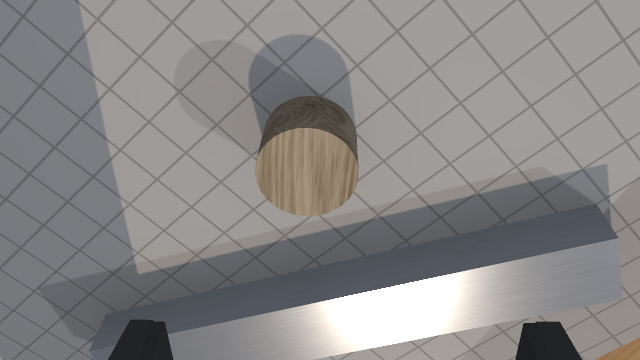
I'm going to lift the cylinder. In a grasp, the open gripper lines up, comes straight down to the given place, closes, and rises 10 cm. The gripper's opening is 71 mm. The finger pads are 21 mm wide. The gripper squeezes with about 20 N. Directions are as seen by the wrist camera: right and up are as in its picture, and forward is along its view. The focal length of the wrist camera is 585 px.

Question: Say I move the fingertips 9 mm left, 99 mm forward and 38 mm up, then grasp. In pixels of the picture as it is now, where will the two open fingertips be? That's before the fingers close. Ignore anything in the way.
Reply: (213, 177) and (402, 176)

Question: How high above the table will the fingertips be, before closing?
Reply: 10 mm

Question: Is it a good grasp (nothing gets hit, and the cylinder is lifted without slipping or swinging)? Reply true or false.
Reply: true
